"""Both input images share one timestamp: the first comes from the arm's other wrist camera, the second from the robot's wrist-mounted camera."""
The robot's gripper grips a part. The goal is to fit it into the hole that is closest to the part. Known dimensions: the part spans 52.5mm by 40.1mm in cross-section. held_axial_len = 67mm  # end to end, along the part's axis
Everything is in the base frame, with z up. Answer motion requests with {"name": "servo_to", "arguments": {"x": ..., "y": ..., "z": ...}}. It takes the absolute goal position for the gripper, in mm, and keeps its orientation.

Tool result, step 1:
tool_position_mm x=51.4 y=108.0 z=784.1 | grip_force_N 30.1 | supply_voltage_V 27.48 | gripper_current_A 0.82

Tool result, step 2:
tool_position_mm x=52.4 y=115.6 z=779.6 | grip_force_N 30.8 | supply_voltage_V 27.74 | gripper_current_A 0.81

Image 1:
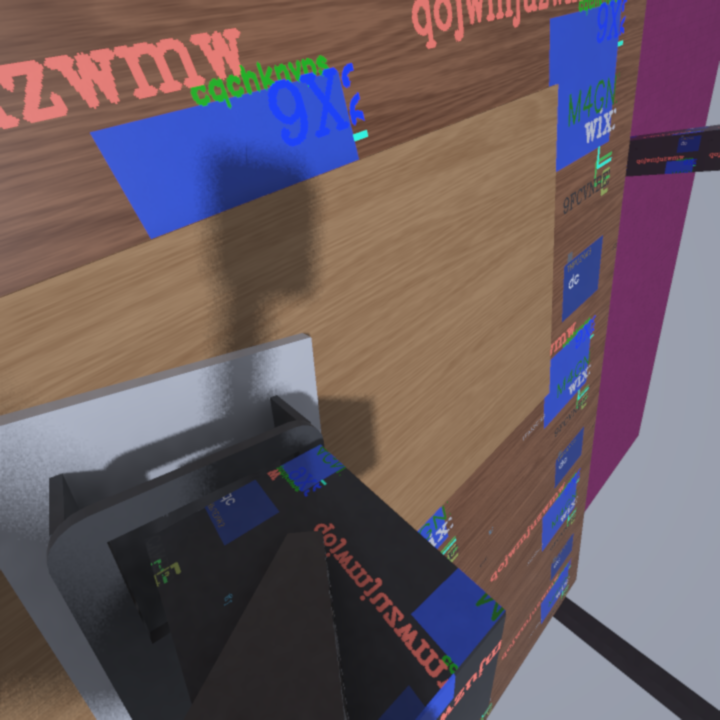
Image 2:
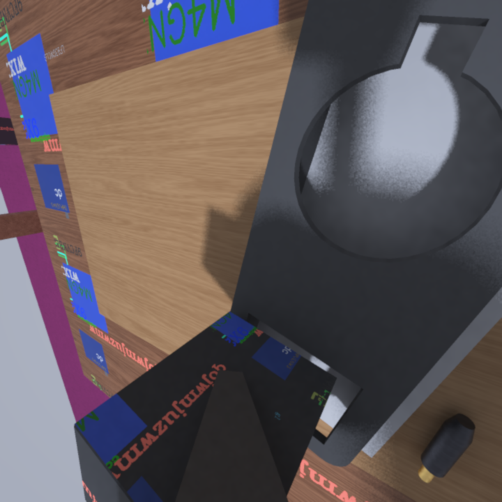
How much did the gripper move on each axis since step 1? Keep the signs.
x=1.0 y=7.6 z=-4.5
